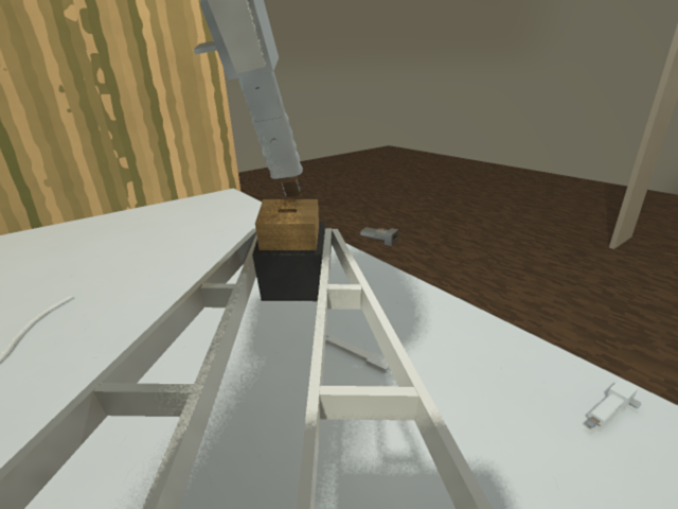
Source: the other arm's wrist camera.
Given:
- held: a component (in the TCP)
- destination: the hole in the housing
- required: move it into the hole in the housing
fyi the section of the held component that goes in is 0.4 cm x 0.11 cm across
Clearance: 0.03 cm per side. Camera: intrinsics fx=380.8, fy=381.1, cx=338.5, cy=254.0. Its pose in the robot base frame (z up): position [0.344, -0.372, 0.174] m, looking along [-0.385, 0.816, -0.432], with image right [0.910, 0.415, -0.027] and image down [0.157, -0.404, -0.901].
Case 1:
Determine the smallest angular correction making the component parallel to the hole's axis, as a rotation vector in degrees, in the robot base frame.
[-8, 6, 2]
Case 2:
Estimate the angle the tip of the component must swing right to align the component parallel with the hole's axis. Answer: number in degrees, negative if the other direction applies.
-10
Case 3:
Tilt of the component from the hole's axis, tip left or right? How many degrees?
right, 10°
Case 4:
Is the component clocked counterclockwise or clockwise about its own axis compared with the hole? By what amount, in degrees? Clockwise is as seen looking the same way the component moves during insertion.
Hard to tell from this view: probably between 19° clockwise and 9° counterclockwise. A closer look or another angle would help.
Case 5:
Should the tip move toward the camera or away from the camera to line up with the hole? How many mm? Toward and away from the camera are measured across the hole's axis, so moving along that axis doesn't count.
toward, 6.1 mm
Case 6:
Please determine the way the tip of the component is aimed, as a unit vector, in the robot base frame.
[0.01, 0.35, -0.94]
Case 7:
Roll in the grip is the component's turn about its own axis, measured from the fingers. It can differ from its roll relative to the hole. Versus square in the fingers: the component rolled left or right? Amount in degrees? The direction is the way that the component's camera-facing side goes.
Unclear from this view: probably between 31° left and 3° left. A closer look or another angle would help.
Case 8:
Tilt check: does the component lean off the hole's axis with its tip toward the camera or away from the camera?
away
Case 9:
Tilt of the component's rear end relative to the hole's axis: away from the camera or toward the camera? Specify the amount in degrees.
toward, 4°
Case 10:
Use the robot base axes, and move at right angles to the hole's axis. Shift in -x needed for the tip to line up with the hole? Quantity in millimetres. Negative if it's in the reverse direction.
-1.6
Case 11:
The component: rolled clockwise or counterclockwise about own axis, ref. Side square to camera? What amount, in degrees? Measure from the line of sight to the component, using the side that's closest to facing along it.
Can't tell exactly from this view: somewhere between 34° clockwise and 6° clockwise. I'd look again from closer, or from another side.
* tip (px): (293,195)
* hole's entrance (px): (287,210)
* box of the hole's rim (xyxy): [278, 209, 297, 212]
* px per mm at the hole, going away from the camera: 2.2
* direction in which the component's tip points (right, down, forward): [0.17, 0.71, 0.69]
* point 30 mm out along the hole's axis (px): (273,76)
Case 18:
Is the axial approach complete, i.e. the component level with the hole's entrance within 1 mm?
yes
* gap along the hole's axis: 0.5 mm
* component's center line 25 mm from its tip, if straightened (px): (284,91)
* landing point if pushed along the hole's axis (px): (294,197)
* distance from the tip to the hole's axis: 6.4 mm
